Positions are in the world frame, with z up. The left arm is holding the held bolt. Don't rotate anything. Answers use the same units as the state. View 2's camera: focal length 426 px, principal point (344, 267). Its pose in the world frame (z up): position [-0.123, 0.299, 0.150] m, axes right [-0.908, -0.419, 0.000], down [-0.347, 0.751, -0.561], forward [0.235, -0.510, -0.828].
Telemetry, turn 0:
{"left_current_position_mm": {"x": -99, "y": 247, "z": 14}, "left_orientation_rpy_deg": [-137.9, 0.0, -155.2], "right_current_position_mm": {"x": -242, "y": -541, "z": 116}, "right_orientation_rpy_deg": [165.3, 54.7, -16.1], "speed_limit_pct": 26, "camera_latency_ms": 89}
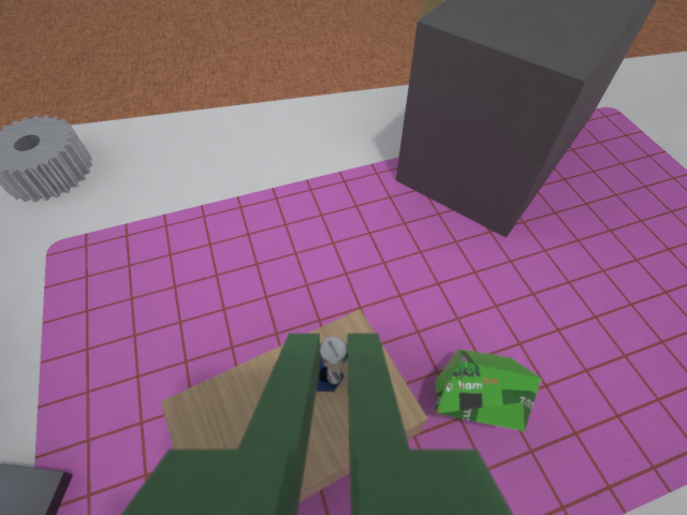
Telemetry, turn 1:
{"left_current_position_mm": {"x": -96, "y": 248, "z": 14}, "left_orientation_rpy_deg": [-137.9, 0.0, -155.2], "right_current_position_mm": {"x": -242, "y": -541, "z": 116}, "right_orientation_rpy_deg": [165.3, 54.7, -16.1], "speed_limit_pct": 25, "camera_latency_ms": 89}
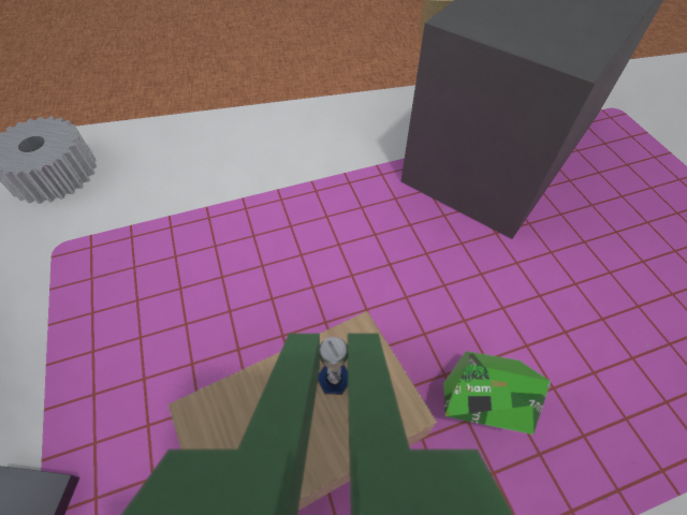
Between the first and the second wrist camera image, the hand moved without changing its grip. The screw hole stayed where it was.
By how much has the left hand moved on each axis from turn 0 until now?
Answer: {"x": 3, "y": 1, "z": 0}
